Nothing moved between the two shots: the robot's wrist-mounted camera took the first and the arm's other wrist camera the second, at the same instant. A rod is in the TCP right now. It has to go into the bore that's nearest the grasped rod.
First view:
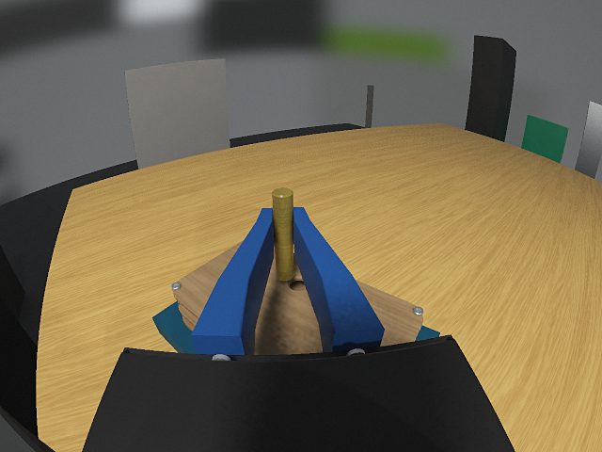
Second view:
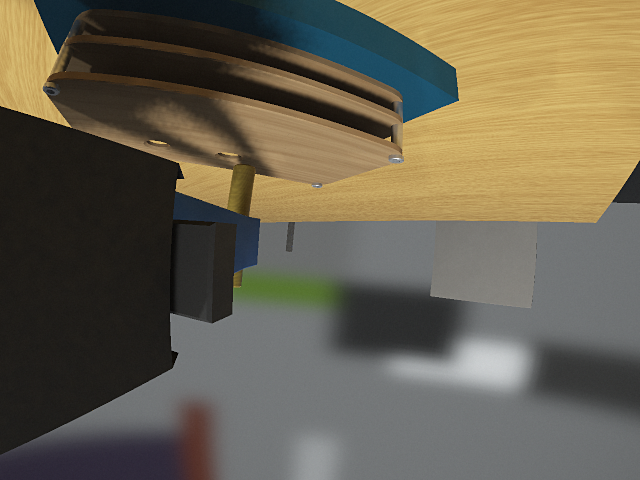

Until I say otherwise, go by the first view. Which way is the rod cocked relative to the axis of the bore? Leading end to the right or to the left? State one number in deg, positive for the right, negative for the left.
0
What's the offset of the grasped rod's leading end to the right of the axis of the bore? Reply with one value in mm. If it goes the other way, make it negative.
-8
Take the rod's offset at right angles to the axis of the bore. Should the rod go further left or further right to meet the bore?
right
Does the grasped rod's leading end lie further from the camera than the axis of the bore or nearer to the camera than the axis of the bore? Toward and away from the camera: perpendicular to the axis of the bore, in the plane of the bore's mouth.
Further
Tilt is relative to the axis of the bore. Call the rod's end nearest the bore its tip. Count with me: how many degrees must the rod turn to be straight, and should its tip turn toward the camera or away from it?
2 degrees, toward the camera.
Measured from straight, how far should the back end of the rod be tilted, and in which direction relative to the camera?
2°, away from the camera
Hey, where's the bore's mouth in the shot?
[298, 283]
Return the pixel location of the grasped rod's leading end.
[284, 275]
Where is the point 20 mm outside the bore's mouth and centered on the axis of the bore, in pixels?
[298, 257]
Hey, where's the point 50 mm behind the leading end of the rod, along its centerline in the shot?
[282, 202]
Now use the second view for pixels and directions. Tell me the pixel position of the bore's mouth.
[229, 157]
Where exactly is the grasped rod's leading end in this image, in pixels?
[244, 166]
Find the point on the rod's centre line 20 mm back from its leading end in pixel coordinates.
[238, 208]
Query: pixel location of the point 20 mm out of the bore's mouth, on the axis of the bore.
[223, 197]
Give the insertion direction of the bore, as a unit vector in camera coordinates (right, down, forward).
[0.09, -0.99, 0.05]
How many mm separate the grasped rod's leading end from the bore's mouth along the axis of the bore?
4 mm
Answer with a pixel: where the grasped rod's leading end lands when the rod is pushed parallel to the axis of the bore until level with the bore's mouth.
[246, 158]
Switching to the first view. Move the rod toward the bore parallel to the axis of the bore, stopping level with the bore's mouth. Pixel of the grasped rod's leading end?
[285, 281]
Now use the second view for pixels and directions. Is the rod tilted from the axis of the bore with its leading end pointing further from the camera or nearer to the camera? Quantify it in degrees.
Further, 1°
